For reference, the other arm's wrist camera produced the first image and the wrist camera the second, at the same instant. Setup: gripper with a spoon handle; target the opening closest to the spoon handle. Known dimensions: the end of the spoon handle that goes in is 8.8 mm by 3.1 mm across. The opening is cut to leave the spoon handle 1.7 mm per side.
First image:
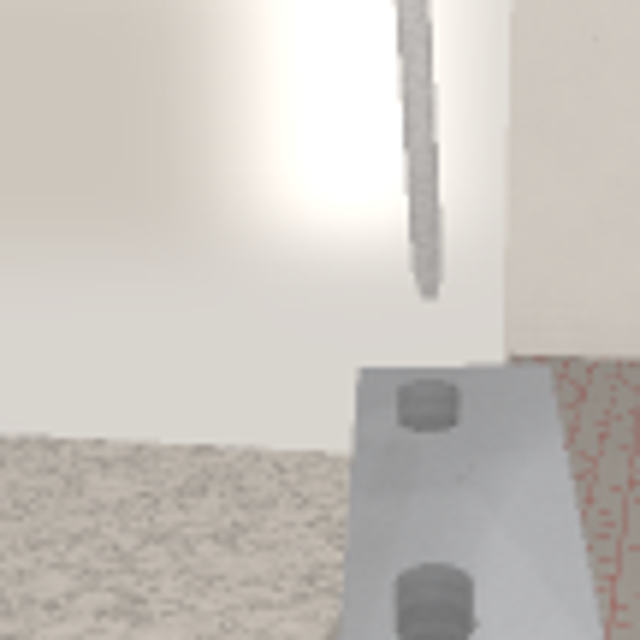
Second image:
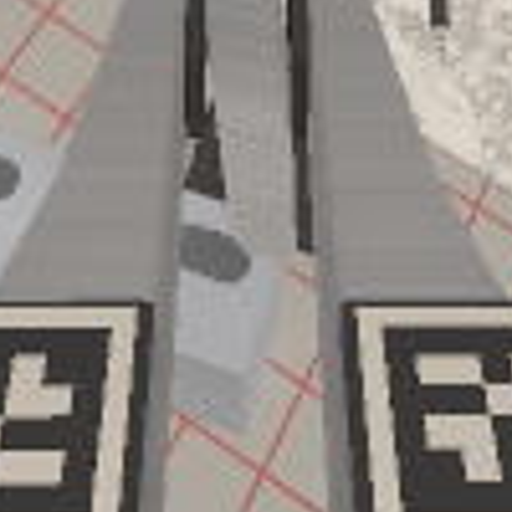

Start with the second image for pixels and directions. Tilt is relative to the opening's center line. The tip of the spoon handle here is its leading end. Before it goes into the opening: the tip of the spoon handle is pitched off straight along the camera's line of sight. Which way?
Toward the lens
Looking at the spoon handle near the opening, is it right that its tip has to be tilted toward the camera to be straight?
No
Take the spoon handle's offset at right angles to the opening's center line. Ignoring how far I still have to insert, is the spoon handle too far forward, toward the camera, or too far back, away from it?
It's too far forward.
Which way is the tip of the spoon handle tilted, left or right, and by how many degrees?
Right, 2.4 degrees
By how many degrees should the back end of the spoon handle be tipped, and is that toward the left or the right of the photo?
2.4°, toward the right.
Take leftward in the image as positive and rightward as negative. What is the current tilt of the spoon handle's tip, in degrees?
-2.4°
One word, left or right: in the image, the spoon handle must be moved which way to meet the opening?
left
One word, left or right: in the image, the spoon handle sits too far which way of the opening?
right
